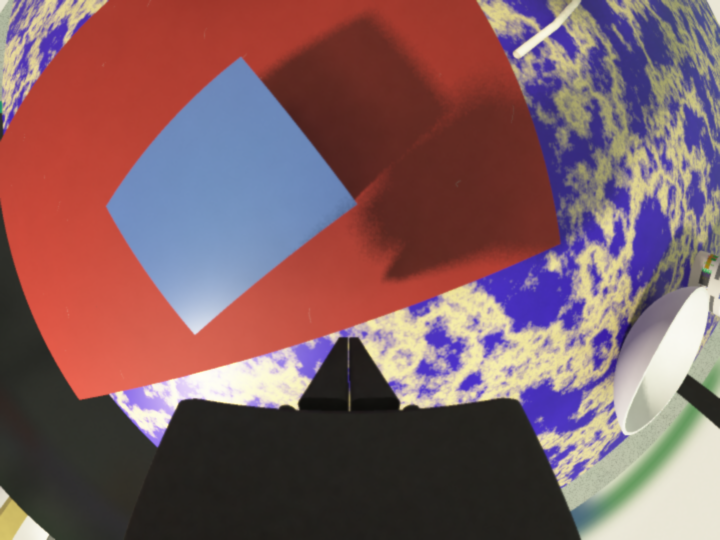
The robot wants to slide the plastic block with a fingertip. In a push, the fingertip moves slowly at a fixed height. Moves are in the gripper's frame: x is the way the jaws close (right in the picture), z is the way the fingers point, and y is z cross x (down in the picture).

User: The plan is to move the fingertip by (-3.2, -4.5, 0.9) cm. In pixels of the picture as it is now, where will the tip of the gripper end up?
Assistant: (266, 234)

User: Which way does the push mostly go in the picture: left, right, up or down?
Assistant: up

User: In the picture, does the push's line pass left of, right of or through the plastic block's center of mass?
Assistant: Through it

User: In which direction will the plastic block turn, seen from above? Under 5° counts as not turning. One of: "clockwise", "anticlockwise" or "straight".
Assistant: straight
